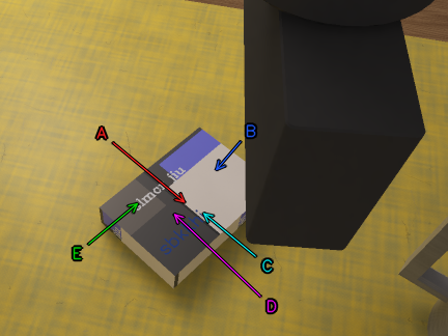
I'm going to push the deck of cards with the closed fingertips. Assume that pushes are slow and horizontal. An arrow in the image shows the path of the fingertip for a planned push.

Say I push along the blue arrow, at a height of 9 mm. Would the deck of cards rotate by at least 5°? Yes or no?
No
